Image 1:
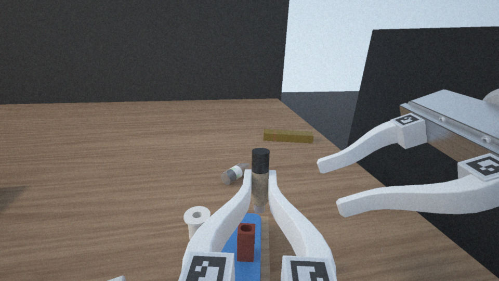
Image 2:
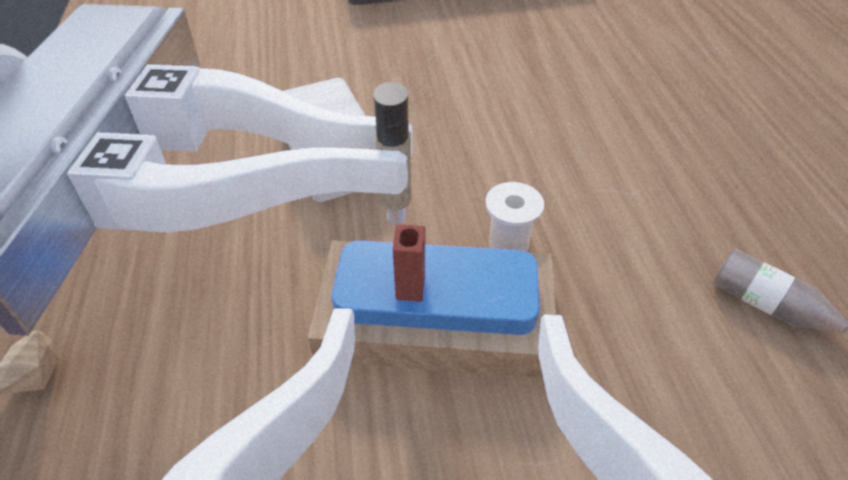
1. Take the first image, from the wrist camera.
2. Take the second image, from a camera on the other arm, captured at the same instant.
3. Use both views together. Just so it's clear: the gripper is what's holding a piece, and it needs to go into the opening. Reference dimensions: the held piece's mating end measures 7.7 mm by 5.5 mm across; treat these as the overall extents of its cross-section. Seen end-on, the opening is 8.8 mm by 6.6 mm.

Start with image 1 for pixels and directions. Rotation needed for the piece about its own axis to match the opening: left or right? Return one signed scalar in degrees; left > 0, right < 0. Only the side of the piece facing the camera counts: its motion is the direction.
4
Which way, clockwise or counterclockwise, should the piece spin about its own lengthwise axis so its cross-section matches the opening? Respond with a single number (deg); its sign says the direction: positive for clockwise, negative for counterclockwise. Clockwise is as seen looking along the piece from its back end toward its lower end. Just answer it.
4
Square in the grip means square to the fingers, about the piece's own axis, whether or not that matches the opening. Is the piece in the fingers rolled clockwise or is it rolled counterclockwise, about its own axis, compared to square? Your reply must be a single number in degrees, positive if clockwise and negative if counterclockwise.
-4
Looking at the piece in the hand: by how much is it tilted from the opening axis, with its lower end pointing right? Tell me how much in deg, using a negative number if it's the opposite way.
1
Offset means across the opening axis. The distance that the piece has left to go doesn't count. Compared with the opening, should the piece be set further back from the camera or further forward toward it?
Further back
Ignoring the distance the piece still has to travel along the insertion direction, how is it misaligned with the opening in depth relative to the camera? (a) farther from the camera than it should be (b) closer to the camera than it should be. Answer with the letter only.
b
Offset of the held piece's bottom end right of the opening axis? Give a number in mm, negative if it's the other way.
8.3
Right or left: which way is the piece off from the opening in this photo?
It's off to the right.
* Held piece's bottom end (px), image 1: [259, 210]
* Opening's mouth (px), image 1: [246, 228]
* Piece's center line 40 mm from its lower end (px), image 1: [260, 158]
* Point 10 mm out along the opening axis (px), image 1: [246, 217]
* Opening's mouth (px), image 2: [408, 237]
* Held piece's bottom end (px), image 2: [396, 217]
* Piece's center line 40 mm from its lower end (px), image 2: [391, 109]
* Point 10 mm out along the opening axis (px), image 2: [408, 217]
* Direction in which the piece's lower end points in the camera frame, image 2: [0.01, 0.69, 0.72]
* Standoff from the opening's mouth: 18.4 mm
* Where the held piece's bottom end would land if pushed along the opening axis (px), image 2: [398, 255]
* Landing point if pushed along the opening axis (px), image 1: [258, 231]
